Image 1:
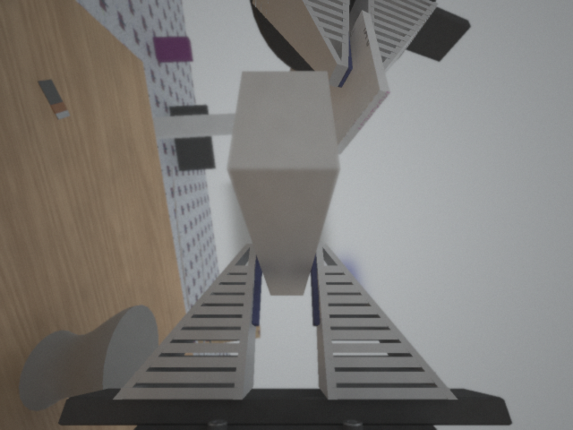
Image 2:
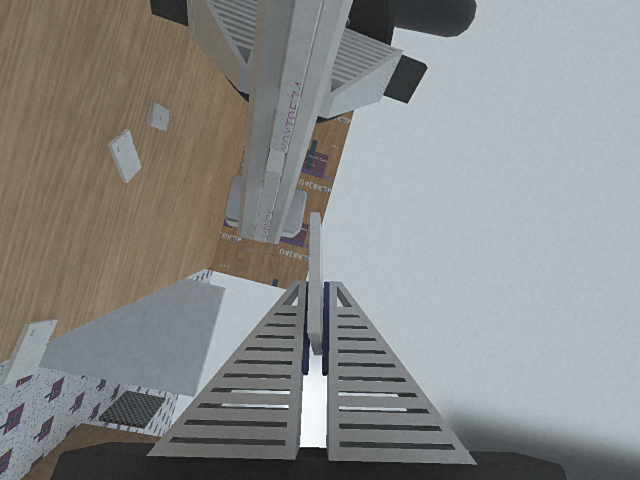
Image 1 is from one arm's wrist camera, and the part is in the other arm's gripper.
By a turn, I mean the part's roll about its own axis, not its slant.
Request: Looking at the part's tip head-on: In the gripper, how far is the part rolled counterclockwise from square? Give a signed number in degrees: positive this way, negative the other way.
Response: -4

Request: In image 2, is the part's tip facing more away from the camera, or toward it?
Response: Away

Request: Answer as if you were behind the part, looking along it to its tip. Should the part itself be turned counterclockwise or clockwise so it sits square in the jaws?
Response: Clockwise

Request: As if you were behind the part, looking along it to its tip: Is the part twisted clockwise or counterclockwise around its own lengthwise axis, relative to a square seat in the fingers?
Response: Counterclockwise
